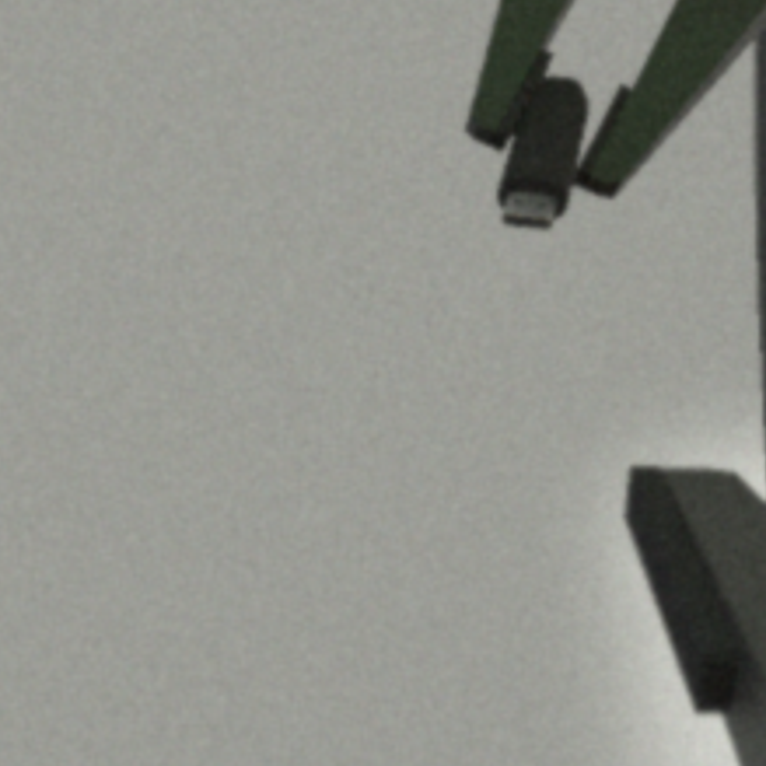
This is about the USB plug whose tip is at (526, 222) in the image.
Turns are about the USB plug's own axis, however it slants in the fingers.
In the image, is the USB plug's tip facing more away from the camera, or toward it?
Toward

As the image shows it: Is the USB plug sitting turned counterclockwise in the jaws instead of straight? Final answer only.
Yes
